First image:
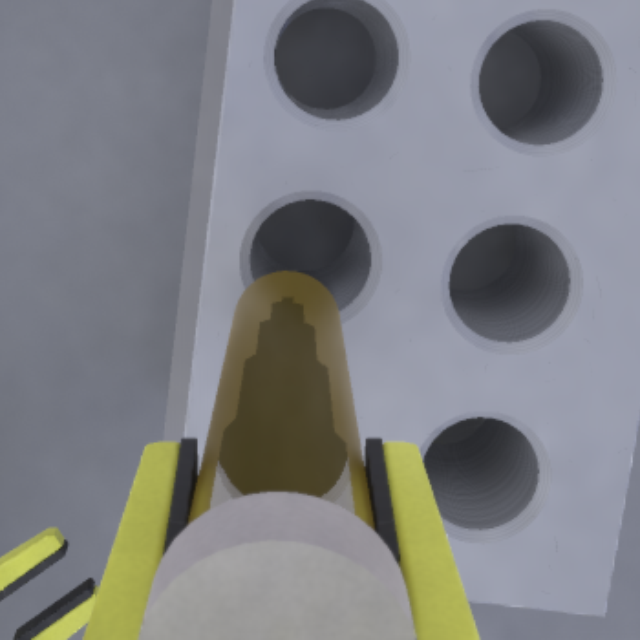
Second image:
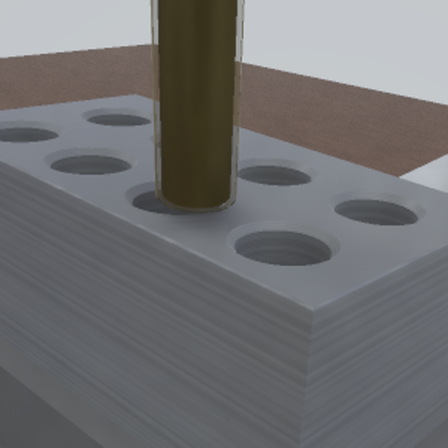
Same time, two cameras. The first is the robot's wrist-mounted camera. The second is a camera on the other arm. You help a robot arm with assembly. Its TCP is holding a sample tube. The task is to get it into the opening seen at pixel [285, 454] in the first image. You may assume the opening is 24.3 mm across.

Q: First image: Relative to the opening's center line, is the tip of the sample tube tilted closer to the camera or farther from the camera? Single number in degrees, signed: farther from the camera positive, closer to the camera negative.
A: -1
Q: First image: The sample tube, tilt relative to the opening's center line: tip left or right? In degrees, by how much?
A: 1° right
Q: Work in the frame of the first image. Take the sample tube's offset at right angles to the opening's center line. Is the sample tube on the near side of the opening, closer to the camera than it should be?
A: Yes
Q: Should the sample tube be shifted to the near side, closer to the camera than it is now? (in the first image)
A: No
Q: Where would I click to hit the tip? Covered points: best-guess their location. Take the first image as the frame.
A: (286, 321)
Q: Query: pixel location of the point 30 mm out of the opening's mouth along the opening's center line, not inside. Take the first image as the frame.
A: (286, 521)
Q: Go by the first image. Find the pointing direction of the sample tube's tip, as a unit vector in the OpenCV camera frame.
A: [0.01, -0.16, 0.99]
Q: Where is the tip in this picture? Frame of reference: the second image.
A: (196, 199)
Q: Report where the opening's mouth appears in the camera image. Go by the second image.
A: (283, 241)
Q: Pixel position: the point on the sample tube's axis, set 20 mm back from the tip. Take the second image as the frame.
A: (196, 121)
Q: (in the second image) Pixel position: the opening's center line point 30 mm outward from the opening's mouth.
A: (293, 115)
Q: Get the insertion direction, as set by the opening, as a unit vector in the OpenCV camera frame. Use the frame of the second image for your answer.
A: [-0.08, 0.84, 0.54]
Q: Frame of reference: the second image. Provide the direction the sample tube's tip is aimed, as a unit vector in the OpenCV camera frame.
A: [-0.09, 0.83, 0.56]
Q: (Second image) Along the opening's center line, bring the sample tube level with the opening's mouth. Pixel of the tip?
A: (196, 211)
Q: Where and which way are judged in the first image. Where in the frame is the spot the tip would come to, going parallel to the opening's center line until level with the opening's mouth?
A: (286, 317)
